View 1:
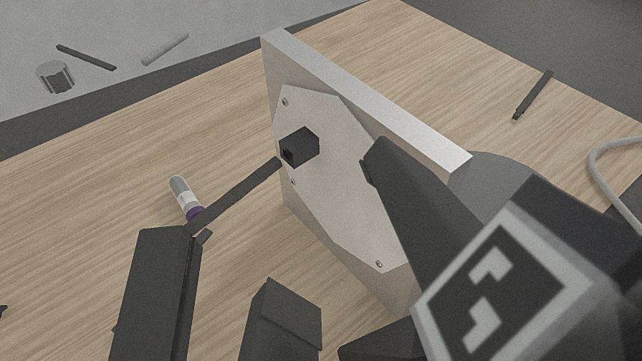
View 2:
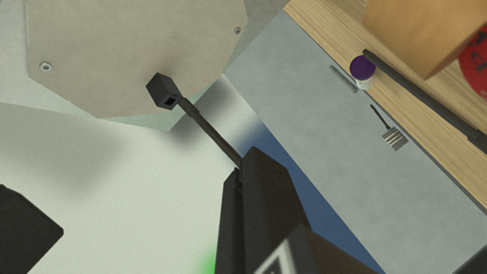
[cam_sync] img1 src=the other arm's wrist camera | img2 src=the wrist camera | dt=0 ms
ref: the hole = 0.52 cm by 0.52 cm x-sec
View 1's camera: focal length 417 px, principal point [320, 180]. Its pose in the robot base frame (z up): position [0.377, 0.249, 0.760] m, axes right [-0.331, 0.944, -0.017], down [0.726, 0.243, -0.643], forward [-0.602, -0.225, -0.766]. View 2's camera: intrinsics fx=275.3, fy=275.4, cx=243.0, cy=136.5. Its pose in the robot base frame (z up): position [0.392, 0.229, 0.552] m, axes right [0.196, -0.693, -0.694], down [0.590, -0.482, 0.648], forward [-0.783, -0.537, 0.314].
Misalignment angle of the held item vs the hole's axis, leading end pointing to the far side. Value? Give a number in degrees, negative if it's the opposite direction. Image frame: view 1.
-8
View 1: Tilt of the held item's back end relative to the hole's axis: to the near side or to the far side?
far side
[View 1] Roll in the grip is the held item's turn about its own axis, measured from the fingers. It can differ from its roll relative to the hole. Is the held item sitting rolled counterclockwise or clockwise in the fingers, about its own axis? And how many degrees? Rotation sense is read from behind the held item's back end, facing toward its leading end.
Unclear from this view: somewhere between 24 degrees clockwise and 5 degrees counterclockwise. A closer look or another angle would help.
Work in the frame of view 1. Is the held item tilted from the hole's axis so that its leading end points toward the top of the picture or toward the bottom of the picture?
up
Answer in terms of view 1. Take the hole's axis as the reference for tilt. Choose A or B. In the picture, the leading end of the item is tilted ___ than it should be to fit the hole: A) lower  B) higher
B
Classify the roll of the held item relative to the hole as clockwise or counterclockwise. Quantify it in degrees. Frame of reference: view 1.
Unclear from this view: somewhere between 20 degrees clockwise and 9 degrees counterclockwise. A closer look or another angle would help.
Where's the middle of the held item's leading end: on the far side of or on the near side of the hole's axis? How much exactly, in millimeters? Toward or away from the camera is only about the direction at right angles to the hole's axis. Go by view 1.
5.6 mm to the far side
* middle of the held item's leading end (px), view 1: [279, 160]
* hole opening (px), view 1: [286, 155]
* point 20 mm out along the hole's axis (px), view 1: [251, 175]
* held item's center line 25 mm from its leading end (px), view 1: [238, 192]
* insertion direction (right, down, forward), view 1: [0.77, -0.50, 0.40]
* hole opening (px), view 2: [170, 101]
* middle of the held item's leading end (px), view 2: [181, 100]
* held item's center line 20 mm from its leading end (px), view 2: [202, 122]
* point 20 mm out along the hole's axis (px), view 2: [186, 128]
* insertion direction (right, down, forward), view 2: [-0.52, -0.75, 0.40]
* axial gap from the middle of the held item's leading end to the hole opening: 2.5 mm
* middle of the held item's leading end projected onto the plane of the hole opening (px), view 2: [179, 97]
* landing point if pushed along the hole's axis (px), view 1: [283, 158]
